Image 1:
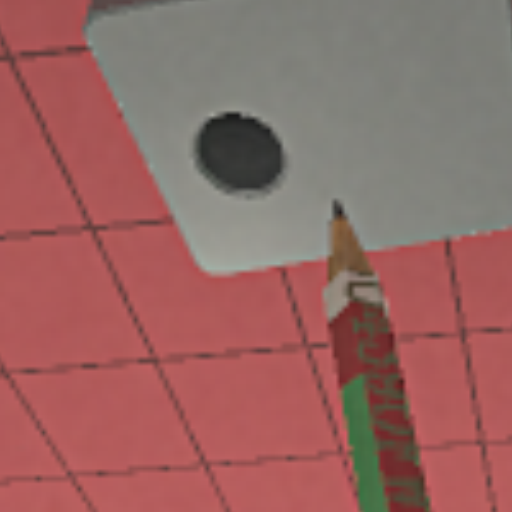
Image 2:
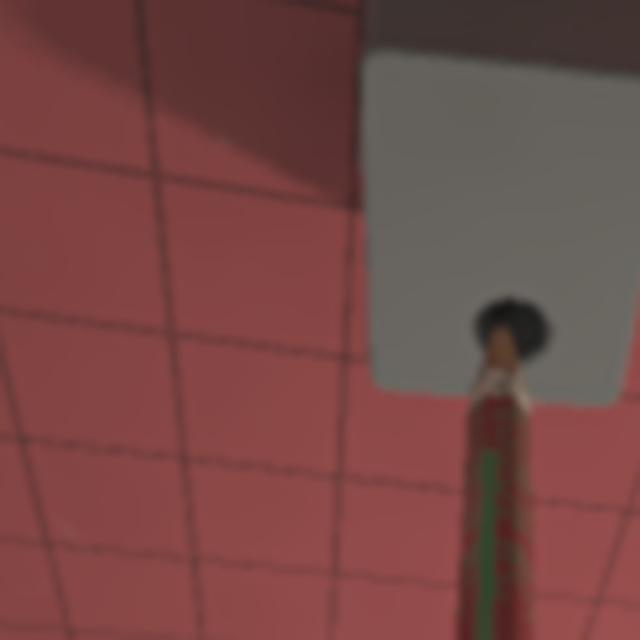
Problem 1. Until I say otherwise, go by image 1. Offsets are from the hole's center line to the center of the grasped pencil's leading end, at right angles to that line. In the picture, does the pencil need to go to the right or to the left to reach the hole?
It needs to go to the left.
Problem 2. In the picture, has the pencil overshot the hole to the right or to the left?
It has overshot to the right.
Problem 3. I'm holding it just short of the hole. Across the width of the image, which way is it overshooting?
To the right.
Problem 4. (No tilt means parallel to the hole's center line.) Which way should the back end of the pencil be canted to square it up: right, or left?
It should be canted left.
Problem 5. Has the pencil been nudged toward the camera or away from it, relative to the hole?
Toward it
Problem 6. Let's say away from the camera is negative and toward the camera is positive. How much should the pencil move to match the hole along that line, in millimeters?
-10.1 mm
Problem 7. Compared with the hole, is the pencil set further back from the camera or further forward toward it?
Further forward
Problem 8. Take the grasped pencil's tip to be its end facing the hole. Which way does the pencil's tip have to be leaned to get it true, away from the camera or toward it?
Toward
